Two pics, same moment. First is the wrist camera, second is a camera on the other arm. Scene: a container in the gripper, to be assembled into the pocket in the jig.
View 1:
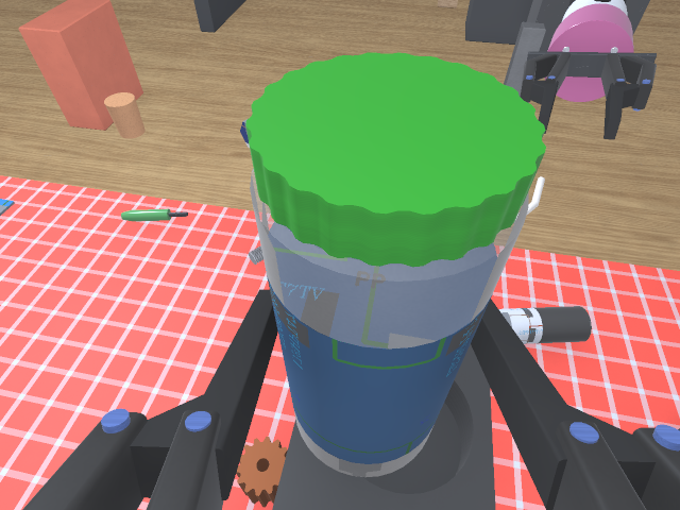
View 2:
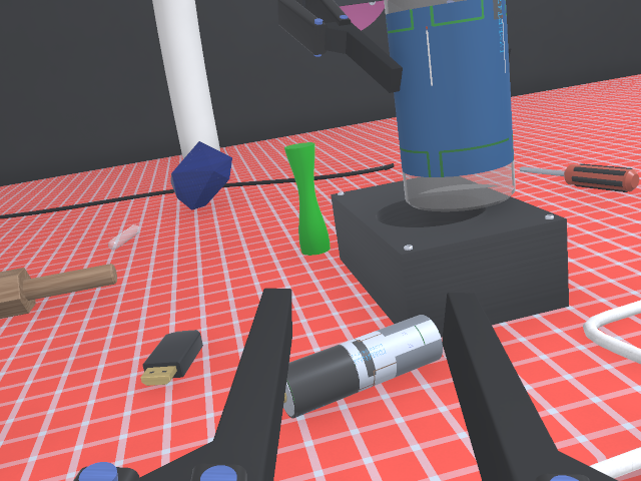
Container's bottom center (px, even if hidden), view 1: [363, 403]
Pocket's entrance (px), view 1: [402, 416]
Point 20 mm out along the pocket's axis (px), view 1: [407, 396]
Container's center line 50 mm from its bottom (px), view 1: [369, 344]
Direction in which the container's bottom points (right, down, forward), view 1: [0.00, 0.67, 0.75]
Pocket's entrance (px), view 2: [430, 210]
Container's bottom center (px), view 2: [459, 197]
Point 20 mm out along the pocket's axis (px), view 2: [427, 174]
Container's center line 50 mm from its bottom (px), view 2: [452, 104]
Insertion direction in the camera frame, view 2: [0.14, 0.94, 0.30]
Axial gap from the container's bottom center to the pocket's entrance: 4.1 mm
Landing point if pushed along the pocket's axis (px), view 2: [460, 204]
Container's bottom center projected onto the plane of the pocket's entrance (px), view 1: [363, 407]
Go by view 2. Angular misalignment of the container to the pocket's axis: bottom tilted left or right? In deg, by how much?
0.0°
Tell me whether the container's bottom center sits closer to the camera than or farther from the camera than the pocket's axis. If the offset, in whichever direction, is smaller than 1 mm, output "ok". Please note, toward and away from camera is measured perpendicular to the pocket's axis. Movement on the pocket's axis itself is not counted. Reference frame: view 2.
Farther
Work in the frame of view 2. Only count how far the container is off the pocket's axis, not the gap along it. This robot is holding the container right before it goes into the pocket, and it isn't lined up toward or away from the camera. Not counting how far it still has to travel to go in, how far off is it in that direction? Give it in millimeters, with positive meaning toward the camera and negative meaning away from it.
-6.0 mm
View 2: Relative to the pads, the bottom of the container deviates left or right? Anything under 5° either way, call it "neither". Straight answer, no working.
neither
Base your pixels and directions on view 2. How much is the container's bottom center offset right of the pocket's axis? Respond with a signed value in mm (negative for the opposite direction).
16.0
